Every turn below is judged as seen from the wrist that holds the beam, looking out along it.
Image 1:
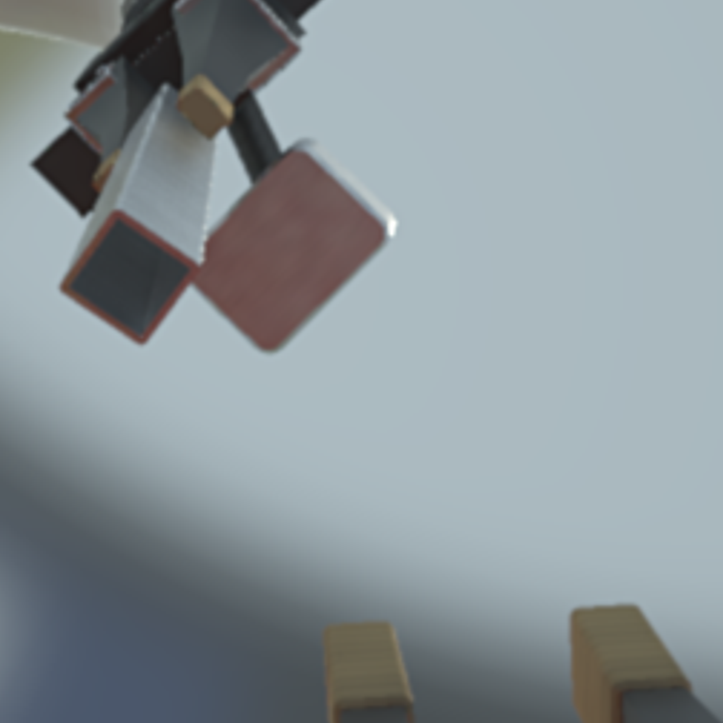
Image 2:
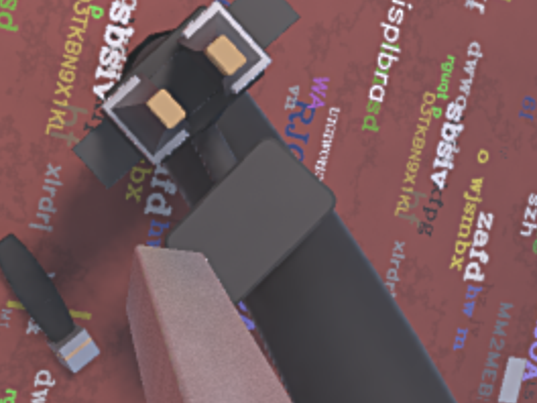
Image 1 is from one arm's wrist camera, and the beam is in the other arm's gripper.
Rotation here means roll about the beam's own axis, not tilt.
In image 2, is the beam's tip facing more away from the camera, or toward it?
away
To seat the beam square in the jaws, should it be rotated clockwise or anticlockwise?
anticlockwise
